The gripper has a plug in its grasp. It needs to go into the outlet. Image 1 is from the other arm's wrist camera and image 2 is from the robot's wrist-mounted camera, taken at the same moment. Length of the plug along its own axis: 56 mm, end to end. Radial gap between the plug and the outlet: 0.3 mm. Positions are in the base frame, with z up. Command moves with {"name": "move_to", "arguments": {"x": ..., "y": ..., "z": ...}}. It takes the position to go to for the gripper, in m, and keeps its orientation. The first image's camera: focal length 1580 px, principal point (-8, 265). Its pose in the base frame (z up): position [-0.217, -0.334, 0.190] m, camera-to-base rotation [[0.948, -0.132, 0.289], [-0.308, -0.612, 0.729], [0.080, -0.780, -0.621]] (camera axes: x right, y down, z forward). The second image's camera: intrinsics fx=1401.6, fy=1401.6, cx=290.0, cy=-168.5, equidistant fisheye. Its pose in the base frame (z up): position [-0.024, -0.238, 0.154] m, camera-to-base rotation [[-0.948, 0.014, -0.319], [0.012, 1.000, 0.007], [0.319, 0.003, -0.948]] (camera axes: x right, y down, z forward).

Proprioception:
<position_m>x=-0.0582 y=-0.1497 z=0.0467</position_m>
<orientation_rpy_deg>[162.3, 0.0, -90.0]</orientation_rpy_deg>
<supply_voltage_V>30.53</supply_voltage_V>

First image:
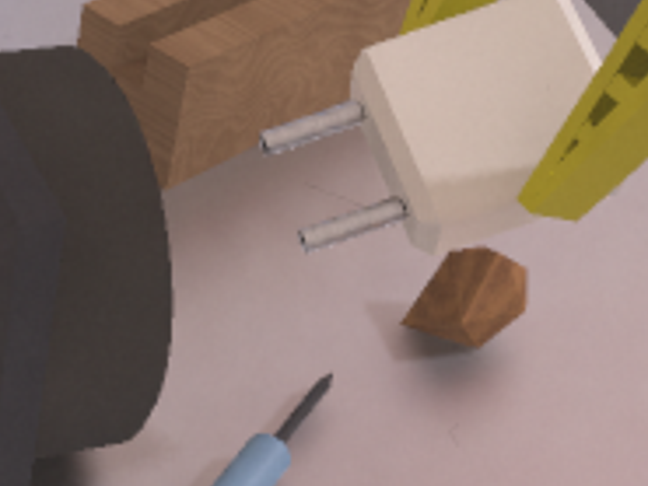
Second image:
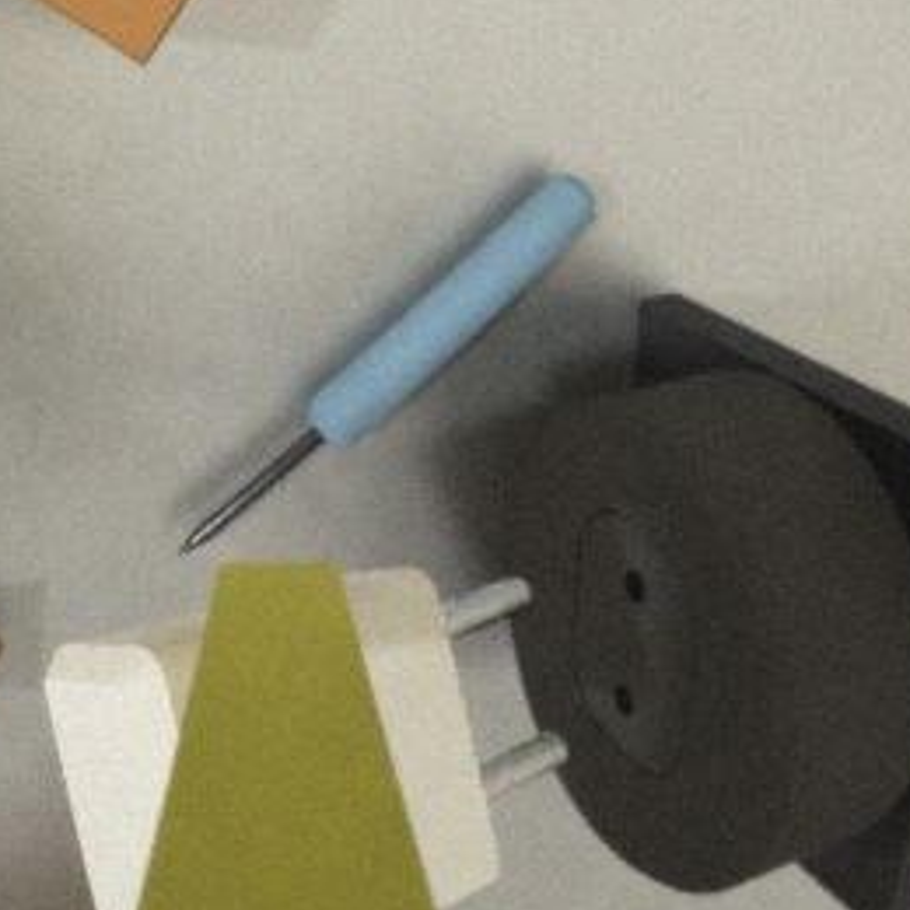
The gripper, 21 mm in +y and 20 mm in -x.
{"name": "move_to", "arguments": {"x": -0.0782, "y": -0.1287, "z": 0.0467}}
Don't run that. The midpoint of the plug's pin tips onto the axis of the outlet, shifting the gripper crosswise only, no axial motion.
{"name": "move_to", "arguments": {"x": -0.0582, "y": -0.1345, "z": 0.0277}}
